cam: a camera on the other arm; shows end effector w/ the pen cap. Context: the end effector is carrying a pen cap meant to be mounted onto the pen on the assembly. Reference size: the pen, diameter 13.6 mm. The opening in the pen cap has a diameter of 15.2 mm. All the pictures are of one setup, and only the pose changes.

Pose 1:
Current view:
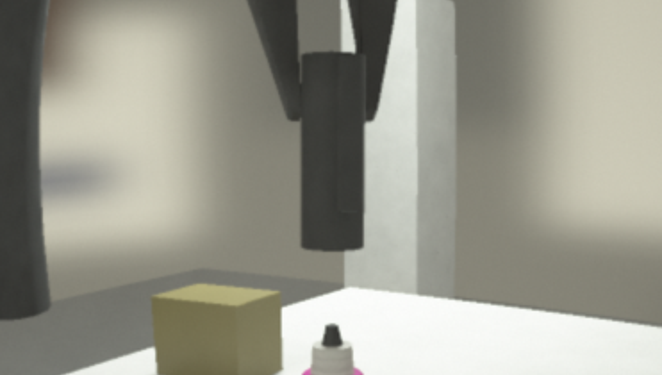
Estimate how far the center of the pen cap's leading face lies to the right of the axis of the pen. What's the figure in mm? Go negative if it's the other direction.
0.3

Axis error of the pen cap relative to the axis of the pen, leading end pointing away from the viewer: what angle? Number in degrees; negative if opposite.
0

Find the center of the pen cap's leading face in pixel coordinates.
(332, 247)

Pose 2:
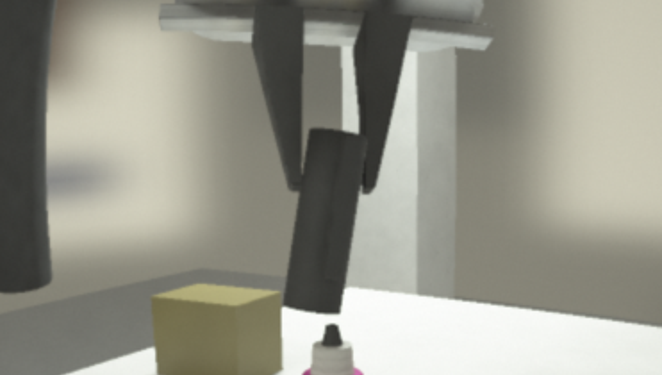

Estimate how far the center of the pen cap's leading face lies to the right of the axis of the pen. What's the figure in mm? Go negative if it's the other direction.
-6.2

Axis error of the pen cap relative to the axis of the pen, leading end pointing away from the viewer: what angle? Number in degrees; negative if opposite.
-7

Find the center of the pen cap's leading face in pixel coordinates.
(311, 310)

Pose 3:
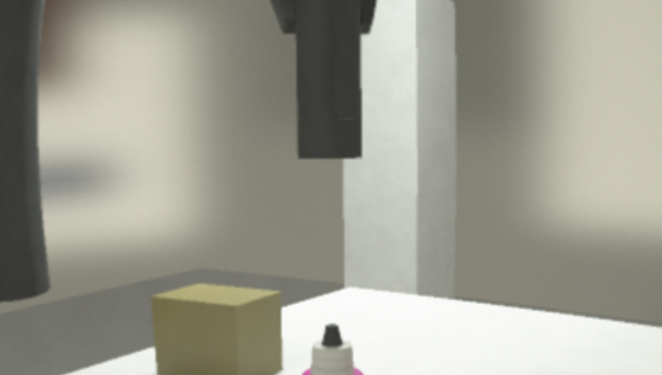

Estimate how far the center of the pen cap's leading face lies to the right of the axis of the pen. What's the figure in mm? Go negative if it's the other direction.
0.0

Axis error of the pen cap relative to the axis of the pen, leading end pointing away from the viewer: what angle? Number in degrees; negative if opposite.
0

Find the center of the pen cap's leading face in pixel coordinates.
(330, 158)

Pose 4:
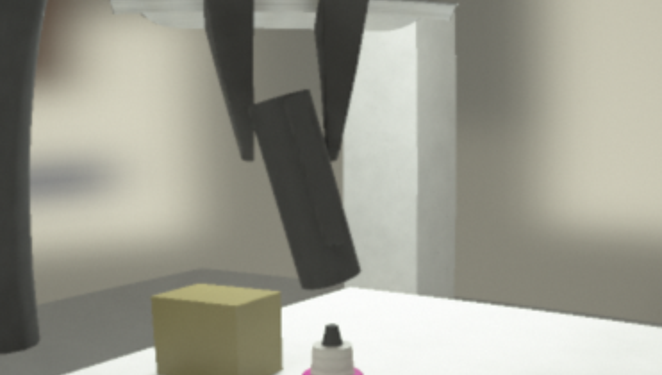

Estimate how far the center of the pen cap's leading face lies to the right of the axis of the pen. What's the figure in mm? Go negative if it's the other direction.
0.0

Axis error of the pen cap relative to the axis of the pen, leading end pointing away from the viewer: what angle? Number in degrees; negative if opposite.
2

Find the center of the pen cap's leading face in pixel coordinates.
(331, 279)

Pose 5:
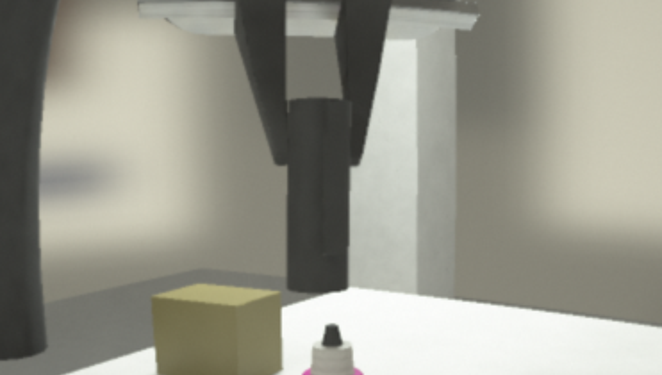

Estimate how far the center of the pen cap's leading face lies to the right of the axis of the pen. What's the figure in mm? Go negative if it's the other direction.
-4.3

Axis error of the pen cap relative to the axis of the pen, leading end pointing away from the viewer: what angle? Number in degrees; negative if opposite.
-3

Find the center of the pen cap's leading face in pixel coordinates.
(317, 289)

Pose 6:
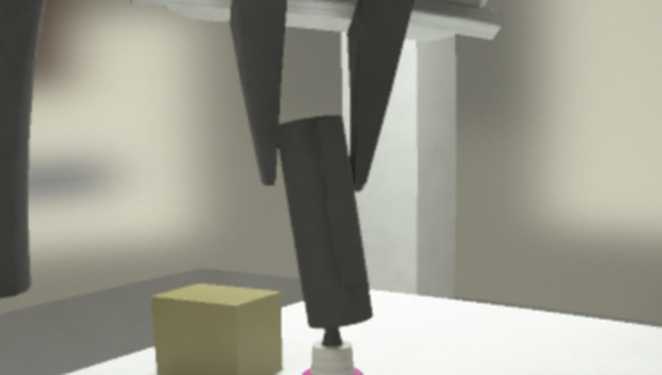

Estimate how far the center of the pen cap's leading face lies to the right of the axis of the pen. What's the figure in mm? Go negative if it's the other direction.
2.6

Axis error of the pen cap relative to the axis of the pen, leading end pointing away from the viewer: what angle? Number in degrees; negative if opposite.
-4

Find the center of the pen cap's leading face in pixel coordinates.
(340, 321)

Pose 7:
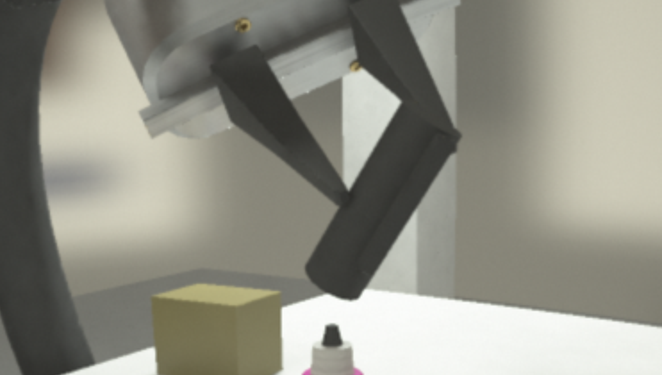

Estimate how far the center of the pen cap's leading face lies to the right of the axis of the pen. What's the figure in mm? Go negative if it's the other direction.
0.3

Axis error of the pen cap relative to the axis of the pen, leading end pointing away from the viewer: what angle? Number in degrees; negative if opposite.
17

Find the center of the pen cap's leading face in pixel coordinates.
(332, 281)

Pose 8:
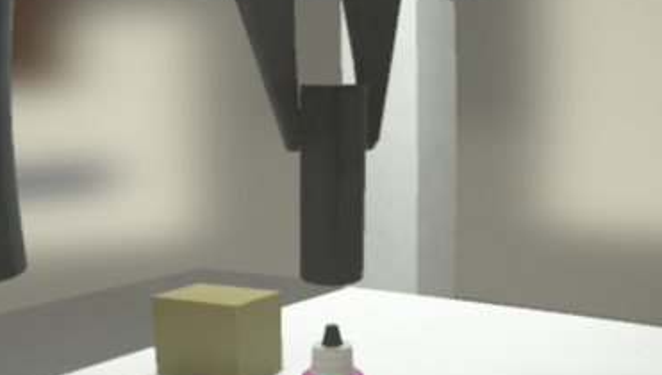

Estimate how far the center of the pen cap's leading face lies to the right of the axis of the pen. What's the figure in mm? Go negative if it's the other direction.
0.0

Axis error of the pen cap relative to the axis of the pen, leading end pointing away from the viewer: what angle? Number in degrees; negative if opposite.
7

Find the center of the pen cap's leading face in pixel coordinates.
(331, 277)
